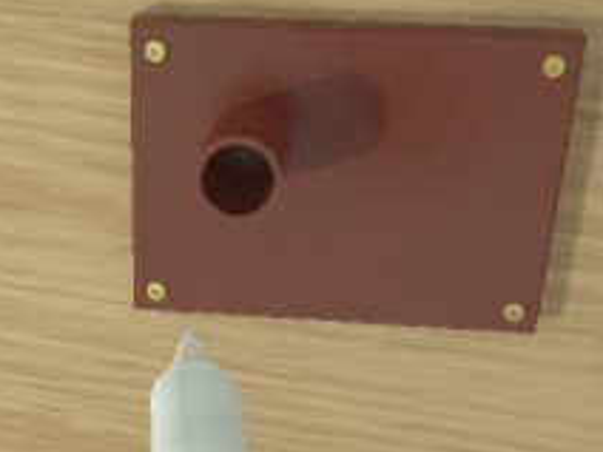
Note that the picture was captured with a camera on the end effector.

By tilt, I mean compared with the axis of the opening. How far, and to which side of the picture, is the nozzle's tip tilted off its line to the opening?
8° to the left
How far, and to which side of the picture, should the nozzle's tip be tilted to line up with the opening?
8° to the right
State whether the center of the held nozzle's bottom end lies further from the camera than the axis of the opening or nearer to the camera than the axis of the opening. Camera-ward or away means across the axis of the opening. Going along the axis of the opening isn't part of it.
nearer
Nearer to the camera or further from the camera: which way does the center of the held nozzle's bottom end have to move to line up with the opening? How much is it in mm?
5.7 mm further
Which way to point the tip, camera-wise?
Toward the camera.
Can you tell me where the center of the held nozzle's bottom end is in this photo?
(188,334)
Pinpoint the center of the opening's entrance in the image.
(237,180)
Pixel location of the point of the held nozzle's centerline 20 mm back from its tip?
(194,398)
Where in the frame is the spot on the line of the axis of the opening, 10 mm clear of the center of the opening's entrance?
(232,198)
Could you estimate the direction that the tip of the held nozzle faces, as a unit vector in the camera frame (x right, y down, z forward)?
[-0.02, -0.51, 0.86]
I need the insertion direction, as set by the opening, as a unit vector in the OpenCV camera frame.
[0.14, -0.54, 0.83]
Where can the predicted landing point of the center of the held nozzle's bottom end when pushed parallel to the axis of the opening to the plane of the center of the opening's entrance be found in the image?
(244,152)
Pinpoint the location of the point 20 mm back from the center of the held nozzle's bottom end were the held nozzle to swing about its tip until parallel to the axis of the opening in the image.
(167,402)
